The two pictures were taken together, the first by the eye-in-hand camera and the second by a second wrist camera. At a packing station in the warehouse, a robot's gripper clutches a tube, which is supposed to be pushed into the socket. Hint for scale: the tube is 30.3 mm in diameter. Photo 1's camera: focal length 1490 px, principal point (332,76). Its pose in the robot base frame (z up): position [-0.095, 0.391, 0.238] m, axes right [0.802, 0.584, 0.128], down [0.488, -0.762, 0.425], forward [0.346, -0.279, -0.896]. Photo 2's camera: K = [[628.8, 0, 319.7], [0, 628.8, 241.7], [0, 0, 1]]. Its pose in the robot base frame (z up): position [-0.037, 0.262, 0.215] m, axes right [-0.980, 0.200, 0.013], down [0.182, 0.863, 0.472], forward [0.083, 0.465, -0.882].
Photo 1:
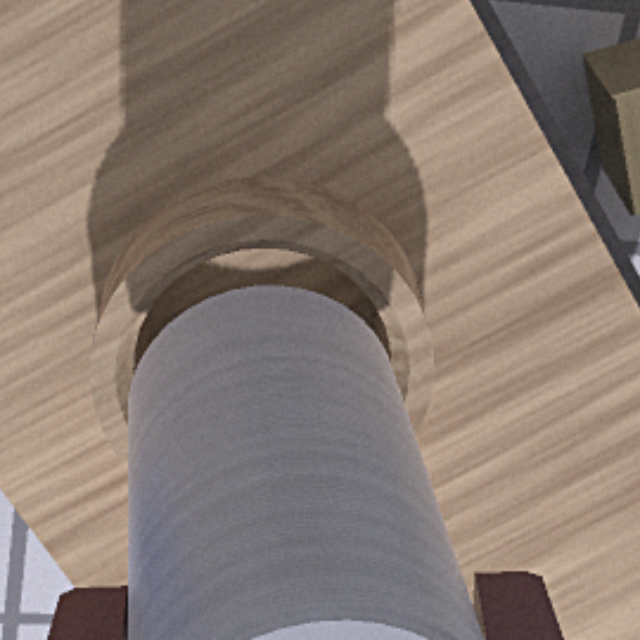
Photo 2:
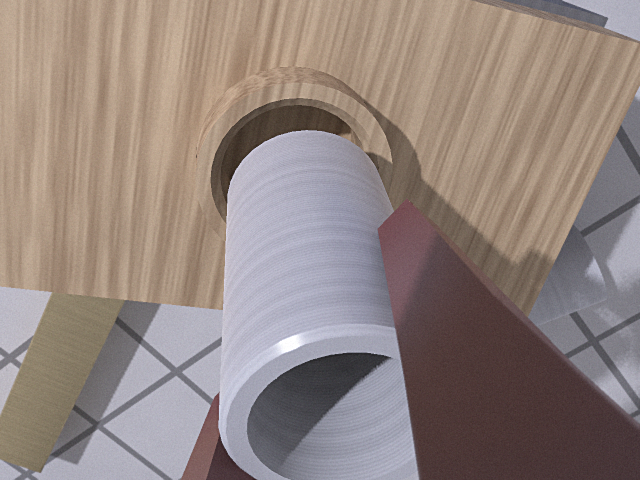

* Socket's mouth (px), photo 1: (263,374)
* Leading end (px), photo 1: (263,407)
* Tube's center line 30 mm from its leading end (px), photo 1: (291,575)
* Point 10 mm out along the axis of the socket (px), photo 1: (264,419)
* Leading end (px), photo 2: (306,203)
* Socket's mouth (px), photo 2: (296,180)
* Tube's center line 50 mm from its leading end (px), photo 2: (339,395)
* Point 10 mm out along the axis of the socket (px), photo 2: (302,202)
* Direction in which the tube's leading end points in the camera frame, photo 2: [-0.10, -0.54, 0.83]
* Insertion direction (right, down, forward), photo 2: [-0.15, -0.50, 0.85]
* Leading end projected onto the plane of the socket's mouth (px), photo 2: (300,183)
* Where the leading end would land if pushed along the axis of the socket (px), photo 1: (262,367)
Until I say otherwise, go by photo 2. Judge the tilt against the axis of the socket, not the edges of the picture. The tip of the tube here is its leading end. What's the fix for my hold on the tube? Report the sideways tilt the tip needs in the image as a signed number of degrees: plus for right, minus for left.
-4°
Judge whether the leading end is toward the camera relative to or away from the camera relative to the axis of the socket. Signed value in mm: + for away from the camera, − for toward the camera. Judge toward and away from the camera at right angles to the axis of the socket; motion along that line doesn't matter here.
+0.8
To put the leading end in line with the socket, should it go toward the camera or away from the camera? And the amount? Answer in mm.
Toward, 0.8 mm
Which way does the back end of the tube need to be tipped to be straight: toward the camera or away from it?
The back end needs to be tipped toward the camera.
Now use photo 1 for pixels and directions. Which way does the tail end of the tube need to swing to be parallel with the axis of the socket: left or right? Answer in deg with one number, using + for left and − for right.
+4
